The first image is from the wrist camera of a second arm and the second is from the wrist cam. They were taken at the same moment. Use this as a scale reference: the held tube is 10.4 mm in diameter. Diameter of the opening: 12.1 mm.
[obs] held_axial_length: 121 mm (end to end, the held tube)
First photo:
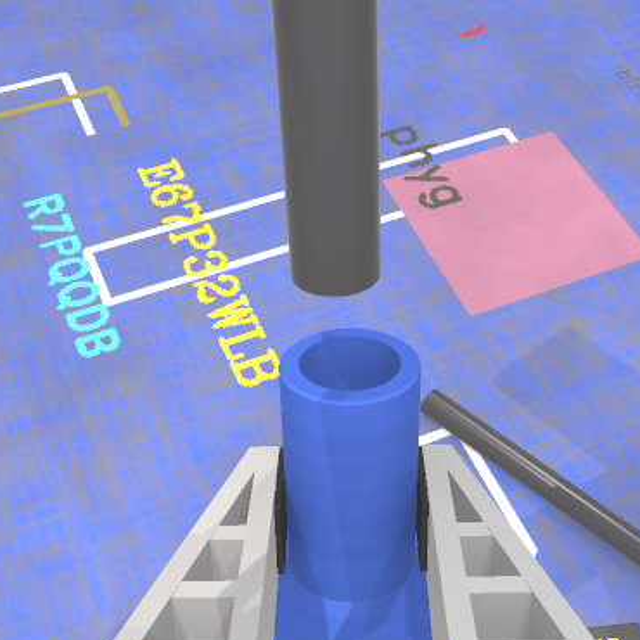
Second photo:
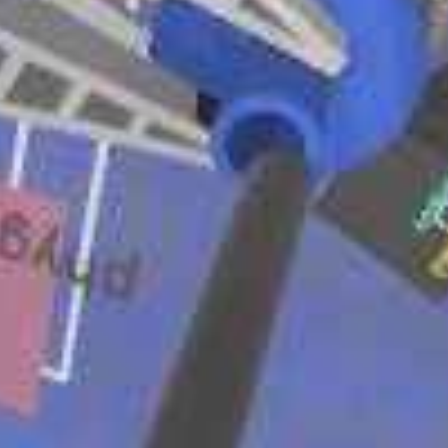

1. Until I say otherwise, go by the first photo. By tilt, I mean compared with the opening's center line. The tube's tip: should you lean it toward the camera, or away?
toward
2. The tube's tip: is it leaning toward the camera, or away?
away
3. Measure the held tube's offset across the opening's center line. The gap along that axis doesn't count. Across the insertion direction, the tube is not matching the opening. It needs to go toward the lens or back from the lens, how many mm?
Toward the lens, 3.1 mm.
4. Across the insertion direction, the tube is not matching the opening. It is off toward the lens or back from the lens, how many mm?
Back from the lens, 3.1 mm.
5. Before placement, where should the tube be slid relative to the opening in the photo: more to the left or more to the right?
It should be slid more to the right.
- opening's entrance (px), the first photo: (350, 362)
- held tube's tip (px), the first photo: (335, 272)
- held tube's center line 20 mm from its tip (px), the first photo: (328, 106)
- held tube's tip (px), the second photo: (281, 181)
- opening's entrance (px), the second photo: (264, 147)
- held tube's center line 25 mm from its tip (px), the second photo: (254, 259)
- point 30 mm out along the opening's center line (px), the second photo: (241, 244)
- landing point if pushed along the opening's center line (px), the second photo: (287, 150)
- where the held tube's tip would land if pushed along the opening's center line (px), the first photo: (337, 348)
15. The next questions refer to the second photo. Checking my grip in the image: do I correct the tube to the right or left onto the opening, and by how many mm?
Left, 3.5 mm
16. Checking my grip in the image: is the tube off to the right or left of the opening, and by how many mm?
Right, 3.5 mm
